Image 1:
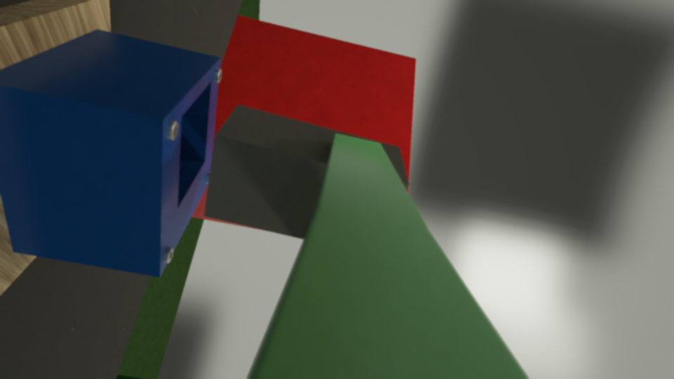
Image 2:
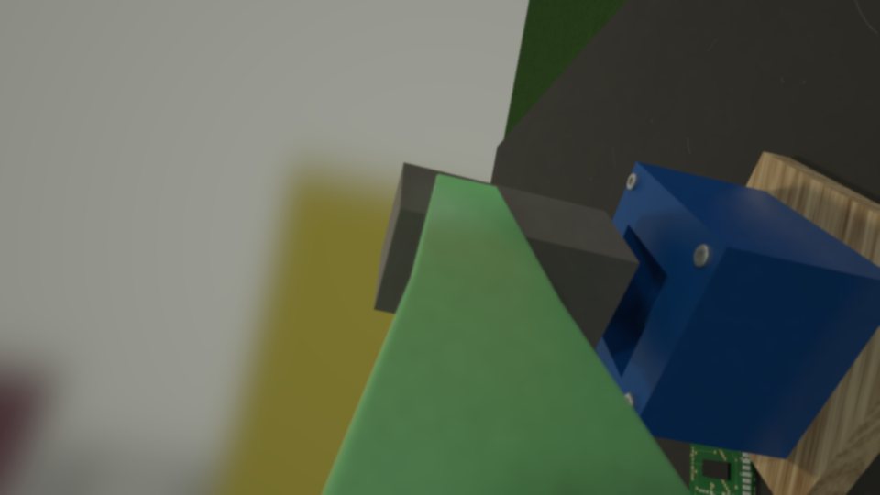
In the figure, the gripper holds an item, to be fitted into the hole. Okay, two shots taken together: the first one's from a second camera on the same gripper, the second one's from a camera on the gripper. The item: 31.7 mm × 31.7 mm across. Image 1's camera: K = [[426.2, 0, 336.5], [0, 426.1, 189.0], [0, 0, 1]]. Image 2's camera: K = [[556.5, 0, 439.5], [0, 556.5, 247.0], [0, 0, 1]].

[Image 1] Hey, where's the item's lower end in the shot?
(221, 158)
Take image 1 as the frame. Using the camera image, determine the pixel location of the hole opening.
(195, 142)
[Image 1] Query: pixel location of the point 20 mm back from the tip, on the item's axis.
(274, 171)
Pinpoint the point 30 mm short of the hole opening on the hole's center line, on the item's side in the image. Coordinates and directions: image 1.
(277, 159)
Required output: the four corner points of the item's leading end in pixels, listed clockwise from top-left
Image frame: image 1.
(237, 104), (226, 175), (203, 216), (215, 134)
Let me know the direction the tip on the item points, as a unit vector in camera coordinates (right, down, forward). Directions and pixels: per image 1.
[-0.97, -0.24, -0.10]
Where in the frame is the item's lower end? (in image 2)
(599, 279)
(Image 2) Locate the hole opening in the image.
(624, 297)
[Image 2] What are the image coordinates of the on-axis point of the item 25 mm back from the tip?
(521, 262)
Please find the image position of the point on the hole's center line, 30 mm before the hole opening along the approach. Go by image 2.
(531, 278)
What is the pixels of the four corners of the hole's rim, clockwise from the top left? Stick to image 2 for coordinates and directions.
(628, 224), (669, 277), (621, 378), (591, 312)
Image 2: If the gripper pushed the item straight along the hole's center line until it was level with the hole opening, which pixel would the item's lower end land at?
(629, 285)
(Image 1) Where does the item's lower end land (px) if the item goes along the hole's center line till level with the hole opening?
(194, 152)
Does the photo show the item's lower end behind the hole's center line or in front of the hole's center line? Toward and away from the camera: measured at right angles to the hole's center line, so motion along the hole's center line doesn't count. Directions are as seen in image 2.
In front
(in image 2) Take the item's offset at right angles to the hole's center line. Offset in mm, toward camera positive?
1.7 mm
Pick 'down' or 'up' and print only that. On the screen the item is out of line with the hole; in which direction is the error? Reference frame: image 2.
up
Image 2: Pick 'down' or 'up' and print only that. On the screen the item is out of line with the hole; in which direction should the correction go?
down
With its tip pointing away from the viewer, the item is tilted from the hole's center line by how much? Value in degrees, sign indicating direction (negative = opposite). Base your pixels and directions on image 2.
2.3
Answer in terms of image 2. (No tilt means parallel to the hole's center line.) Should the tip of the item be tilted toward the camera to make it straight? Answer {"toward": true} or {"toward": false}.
{"toward": true}
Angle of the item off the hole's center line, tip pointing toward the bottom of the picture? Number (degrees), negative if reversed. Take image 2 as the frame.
1.0
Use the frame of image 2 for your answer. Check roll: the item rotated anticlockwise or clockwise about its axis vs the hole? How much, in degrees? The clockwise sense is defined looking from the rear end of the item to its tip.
2.6° clockwise
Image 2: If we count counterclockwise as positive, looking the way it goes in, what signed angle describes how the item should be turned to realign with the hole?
2.6°
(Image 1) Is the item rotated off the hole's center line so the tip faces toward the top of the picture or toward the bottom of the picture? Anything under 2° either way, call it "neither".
Up
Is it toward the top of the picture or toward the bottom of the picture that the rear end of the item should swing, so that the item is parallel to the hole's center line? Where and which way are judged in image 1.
Up
